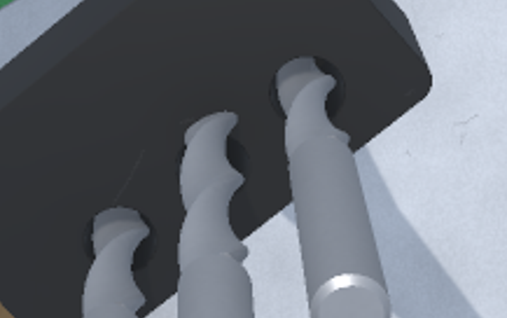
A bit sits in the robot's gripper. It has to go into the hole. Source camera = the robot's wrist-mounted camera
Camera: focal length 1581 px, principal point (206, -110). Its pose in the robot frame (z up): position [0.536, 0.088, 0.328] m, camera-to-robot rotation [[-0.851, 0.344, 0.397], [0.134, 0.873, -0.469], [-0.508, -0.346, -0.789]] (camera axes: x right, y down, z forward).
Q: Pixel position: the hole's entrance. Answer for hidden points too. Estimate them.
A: (212, 167)

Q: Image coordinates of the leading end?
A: (210, 128)

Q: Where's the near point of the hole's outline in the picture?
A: (212, 133)

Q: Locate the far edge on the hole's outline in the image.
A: (213, 201)

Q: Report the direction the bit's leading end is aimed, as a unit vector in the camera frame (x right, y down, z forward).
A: [-0.01, -0.23, 0.97]

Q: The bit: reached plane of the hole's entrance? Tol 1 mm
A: yes

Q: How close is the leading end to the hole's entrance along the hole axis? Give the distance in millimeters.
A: 0.2 mm

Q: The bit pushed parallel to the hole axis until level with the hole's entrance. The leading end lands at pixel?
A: (210, 127)

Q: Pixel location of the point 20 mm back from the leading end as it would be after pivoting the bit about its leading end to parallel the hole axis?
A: (212, 206)

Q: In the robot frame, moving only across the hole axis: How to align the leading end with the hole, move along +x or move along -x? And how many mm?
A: 1.8 mm +x

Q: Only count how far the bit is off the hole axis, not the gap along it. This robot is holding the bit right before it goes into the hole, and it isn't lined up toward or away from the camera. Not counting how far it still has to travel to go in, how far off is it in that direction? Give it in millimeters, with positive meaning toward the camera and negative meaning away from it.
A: +4.6 mm

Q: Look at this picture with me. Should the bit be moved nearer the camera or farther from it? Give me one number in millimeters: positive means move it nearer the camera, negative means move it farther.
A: -4.6 mm

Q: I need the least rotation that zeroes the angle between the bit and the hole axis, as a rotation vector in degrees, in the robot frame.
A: [0, 0, 0]

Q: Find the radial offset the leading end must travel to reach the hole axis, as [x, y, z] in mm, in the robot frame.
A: [1.8, 3.5, -2.5]

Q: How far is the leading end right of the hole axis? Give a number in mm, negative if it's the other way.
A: -0.1

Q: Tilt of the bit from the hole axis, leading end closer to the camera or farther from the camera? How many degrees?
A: 0°
